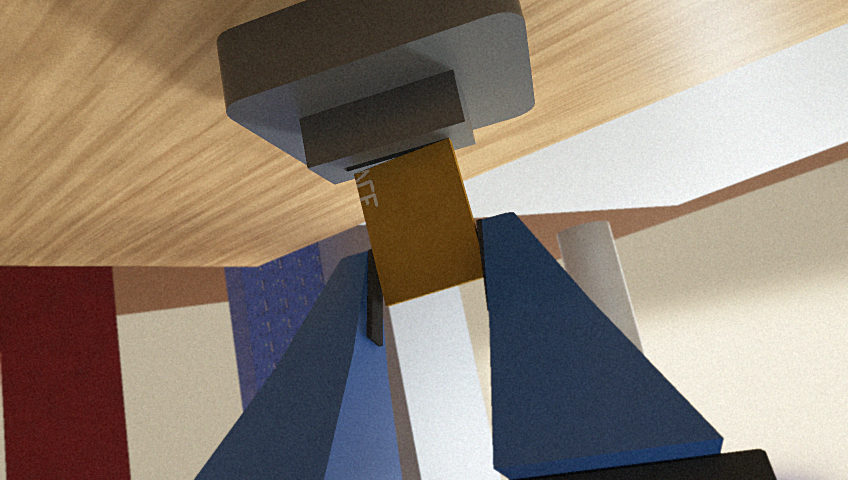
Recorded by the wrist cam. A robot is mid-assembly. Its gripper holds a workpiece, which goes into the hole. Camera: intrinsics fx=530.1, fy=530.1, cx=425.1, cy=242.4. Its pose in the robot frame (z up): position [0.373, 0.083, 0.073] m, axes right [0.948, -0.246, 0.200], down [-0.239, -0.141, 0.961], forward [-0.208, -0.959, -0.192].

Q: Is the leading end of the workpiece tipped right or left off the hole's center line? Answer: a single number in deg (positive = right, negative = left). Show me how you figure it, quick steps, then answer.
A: Leading end at (401, 157)
30 mm back along its center line: (434, 282)
If it were straight, that would be at (427, 284)
The difference has a component of 7.0 px right
At about 4.59 px/mm, that's 7.0 / 4.59 = 1.5 mm
Its back end leans asin(1.5 / 30) = 3° that way, so its leading end points left
=> -3
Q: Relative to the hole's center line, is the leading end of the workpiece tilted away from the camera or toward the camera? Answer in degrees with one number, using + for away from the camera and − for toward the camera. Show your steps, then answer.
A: If it were straight, the workpiece would be seen about 69° from end-on
It's seen about 68° from end-on
Its back end leans 69 - 68 = 1° toward the camera, so its leading end points away from the camera
=> +1
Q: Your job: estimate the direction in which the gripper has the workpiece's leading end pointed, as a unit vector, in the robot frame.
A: [-0.05, -0.01, -1.00]
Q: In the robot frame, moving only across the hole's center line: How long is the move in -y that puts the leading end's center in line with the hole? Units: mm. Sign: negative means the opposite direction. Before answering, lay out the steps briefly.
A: Move right ≈ -1.6 mm, along [0.97, -0.23, 0.00]
Move away from the camera ≈ 0.4 mm, along [-0.23, -0.97, 0.00]
y: -1.6 × -0.23 + 0.4 × -0.97 = 0.0 mm
=> 0.0
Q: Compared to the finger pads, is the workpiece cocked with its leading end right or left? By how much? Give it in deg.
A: 3° left
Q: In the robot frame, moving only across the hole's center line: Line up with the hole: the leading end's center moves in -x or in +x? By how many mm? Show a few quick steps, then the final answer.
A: Move right ≈ -1.6 mm, along [0.97, -0.23, 0.00]
Move away from the camera ≈ 0.4 mm, along [-0.23, -0.97, 0.00]
x: -1.6 × 0.97 + 0.4 × -0.23 = -1.6 mm
=> 1.6 mm -x
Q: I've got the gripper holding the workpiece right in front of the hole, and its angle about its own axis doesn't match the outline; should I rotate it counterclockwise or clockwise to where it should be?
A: Rotate it 5° clockwise.
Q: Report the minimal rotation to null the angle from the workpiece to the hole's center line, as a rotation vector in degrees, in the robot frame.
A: [0, -3, 0]
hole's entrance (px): (394, 155)
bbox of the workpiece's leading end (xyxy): [353, 137, 451, 175]
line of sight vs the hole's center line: 69°
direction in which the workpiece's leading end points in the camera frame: [-0.25, -0.95, 0.21]
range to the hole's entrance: 12.4 cm
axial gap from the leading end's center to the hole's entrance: 0.8 mm
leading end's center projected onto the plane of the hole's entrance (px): (400, 153)
